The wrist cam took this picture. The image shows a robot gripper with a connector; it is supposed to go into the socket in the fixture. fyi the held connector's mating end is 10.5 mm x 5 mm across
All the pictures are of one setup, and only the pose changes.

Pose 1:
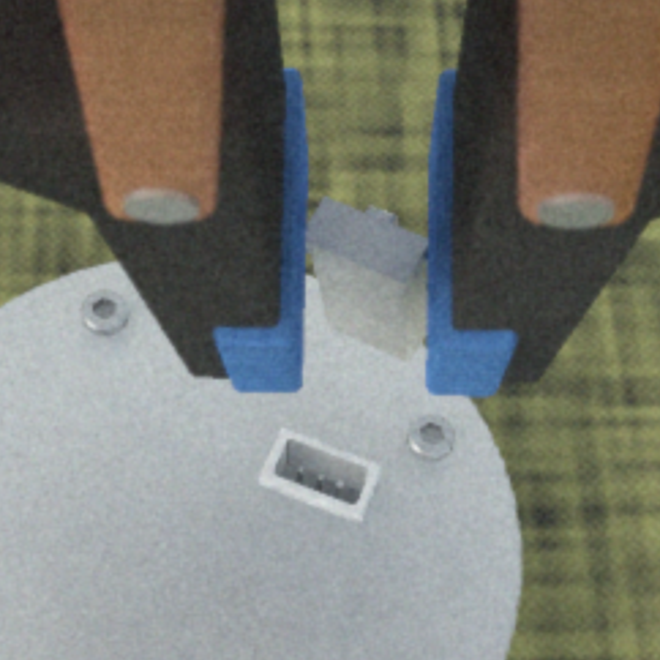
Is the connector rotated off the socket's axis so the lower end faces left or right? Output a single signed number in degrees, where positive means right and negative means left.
10.8
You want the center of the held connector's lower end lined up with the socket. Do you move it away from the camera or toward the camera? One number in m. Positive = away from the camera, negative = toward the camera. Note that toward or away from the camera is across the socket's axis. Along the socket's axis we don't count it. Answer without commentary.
-0.0088
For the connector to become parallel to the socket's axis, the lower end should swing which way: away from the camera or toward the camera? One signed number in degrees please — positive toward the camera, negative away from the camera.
3.6
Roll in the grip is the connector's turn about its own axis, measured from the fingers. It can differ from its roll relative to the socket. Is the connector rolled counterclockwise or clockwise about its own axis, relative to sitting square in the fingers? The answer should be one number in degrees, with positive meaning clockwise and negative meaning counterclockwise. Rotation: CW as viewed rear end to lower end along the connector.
27.9
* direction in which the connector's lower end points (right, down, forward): [0.12, 0.38, 0.92]
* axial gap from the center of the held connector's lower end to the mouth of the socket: 0.0205 m

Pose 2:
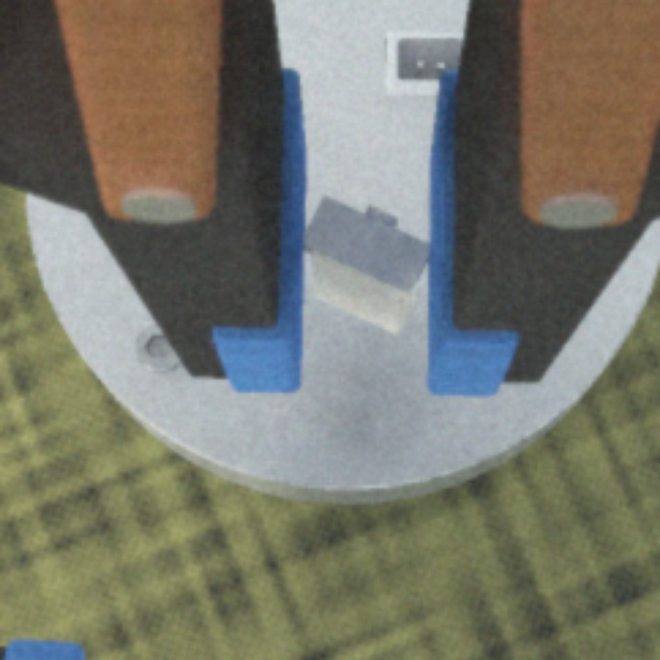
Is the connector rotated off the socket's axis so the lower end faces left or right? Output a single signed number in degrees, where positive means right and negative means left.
0.2
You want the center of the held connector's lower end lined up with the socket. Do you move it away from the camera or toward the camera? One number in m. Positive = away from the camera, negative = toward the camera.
0.0333
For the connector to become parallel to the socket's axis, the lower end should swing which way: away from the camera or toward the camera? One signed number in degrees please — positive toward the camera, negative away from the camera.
-1.6
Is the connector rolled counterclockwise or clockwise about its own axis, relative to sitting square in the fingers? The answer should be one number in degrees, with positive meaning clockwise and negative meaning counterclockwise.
24.9
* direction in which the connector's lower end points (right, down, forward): [0.03, 0.16, 0.99]
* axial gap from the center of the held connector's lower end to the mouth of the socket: 0.0119 m

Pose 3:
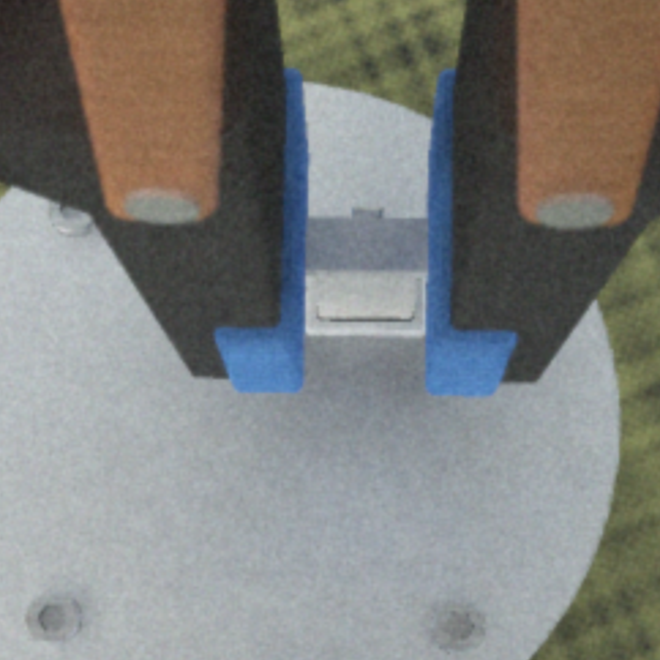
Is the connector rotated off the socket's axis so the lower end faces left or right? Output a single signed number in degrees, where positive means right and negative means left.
0.0
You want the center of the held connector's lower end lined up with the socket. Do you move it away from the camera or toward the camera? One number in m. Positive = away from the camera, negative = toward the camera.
0.0000
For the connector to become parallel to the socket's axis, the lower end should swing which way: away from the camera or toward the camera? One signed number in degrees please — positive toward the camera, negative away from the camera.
0.0
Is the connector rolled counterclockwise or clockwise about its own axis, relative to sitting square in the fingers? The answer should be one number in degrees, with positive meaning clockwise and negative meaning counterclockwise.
0.0
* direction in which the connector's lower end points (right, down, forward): [0.03, 0.16, 0.99]
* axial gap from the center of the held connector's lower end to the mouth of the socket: 0.0006 m

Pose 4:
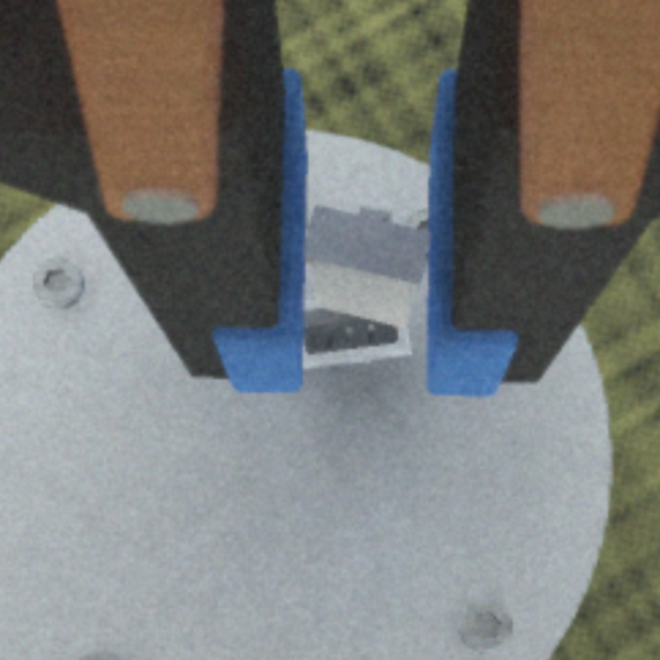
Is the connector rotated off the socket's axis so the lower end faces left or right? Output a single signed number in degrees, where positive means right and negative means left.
0.0
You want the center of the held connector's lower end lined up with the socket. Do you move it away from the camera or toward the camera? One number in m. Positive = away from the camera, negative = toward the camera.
-0.0014
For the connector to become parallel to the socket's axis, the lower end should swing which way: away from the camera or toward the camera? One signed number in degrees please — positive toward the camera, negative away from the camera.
0.0
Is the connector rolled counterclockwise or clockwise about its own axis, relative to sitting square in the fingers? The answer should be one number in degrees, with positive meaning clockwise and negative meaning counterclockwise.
13.3
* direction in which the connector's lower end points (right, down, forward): [0.03, 0.16, 0.99]
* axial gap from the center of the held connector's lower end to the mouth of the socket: 0.0074 m

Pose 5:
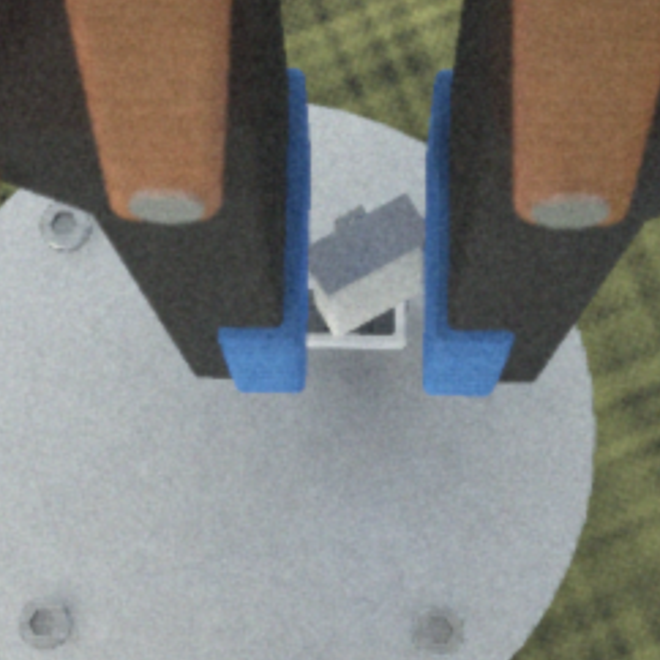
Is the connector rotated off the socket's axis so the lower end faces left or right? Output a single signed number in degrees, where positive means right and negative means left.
0.0
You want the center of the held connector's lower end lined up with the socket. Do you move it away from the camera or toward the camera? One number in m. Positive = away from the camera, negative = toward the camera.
-0.0001
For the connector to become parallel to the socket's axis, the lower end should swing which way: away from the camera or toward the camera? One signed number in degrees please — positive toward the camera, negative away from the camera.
-0.2
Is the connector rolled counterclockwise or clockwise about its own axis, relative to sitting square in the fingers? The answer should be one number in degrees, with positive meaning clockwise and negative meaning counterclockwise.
-30.4
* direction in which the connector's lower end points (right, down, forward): [0.03, 0.16, 0.99]
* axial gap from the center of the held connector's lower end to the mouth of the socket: 0.0051 m
